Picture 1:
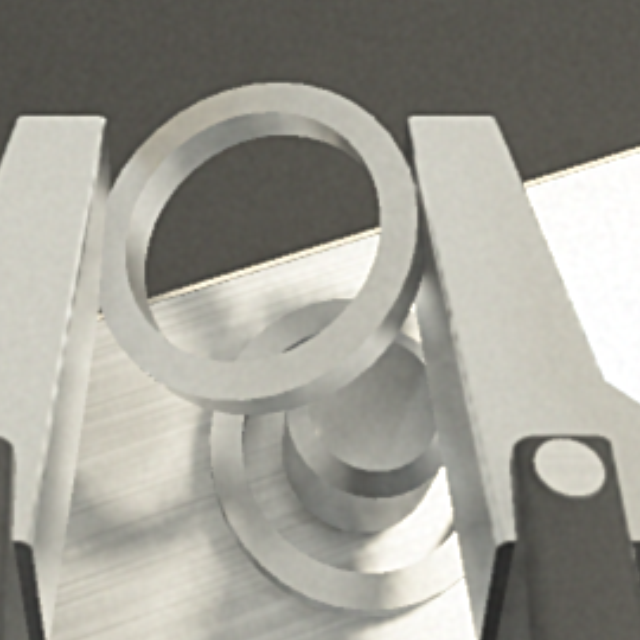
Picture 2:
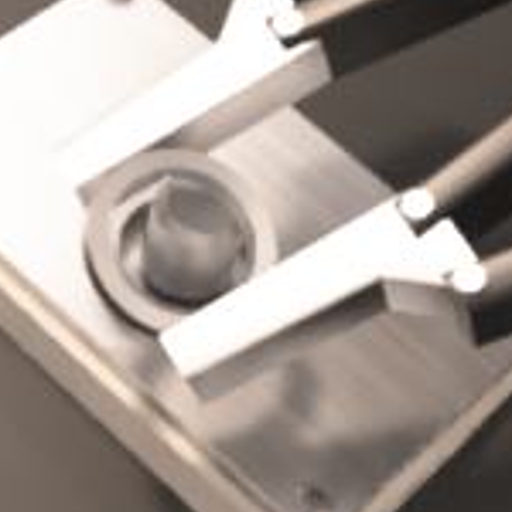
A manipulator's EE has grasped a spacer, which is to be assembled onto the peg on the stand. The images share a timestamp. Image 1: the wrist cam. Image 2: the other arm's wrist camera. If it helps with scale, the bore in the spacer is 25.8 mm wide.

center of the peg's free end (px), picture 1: (373, 401)
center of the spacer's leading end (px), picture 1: (264, 249)
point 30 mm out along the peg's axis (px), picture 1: (410, 282)
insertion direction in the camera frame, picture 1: [0.00, 0.57, 0.82]
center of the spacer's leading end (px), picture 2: (174, 249)
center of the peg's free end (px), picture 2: (203, 203)
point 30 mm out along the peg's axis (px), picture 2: (237, 95)
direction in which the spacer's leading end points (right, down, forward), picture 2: [-0.27, 0.35, 0.89]
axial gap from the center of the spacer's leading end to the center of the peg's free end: 6.7 mm
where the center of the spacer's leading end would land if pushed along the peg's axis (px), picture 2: (167, 272)
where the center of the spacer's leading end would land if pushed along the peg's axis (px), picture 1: (263, 276)
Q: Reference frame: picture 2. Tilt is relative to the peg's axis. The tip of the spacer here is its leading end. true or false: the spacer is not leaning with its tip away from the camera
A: false
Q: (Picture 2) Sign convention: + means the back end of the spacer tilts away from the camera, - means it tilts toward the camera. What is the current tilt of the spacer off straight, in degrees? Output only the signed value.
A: -14
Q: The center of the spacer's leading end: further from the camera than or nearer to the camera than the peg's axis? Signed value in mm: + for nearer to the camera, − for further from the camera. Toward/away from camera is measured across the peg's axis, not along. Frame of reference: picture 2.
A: 16.6
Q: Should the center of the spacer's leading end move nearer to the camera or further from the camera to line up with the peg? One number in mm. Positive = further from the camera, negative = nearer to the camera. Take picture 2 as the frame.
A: 16.6
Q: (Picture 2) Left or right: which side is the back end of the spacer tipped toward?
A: Right
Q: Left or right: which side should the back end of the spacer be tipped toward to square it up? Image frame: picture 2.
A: Left
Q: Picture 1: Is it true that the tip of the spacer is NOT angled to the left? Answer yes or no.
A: yes
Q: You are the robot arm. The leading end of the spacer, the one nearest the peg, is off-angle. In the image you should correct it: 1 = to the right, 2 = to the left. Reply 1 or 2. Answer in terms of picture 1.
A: 2
